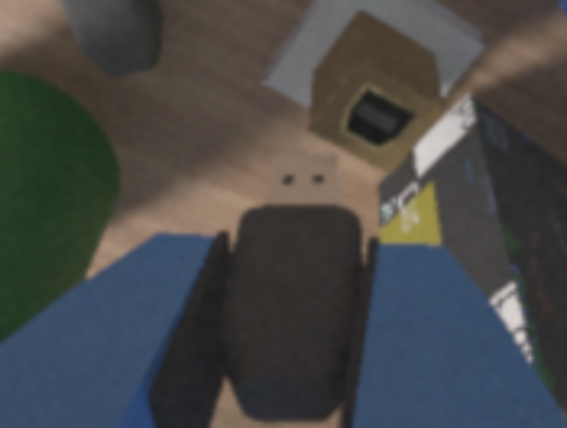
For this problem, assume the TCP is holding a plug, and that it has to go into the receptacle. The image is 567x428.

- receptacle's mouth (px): (376, 120)
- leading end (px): (307, 177)
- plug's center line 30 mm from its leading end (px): (290, 351)
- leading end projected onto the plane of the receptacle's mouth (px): (312, 105)

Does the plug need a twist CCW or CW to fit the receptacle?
It needs a 34° twist CW.

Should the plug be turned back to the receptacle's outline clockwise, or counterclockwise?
clockwise

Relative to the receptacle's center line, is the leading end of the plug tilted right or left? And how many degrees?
right, 2°

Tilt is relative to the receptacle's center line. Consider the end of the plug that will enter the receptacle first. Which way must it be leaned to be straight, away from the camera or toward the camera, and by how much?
Toward the camera, 2°

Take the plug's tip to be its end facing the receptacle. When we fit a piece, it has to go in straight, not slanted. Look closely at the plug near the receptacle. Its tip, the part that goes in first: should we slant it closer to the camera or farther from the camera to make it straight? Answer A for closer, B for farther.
A

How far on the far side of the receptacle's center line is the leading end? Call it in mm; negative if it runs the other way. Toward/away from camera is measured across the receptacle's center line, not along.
-2.5

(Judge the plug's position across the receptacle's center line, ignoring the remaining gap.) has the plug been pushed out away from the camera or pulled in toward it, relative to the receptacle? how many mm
pulled in toward the camera, 2.5 mm

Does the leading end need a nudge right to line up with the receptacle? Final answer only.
yes

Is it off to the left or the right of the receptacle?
left
